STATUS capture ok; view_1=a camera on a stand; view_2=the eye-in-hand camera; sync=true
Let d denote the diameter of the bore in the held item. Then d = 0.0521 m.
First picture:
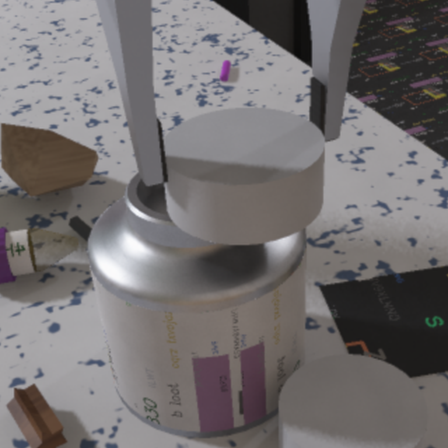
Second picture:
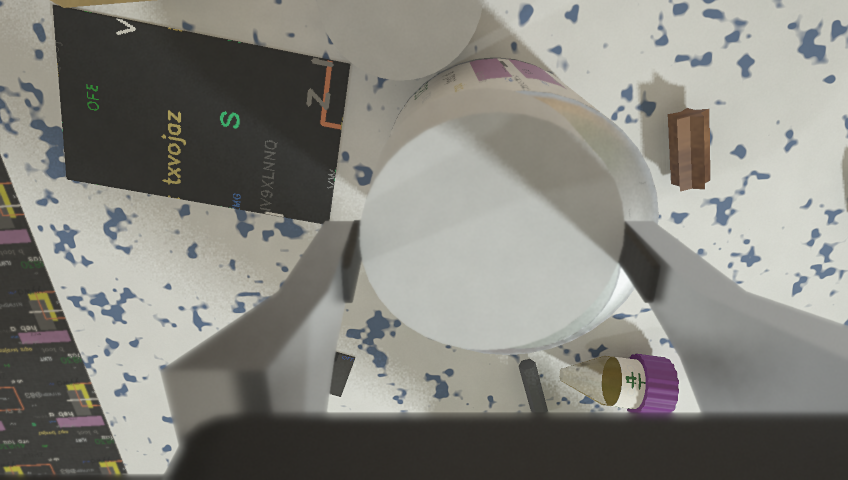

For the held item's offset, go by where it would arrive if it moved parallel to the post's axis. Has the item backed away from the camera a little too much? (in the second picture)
No
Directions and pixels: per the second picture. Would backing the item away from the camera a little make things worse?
No
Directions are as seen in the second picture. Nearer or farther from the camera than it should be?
nearer
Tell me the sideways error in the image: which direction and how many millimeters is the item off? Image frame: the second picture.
Left, 5 mm
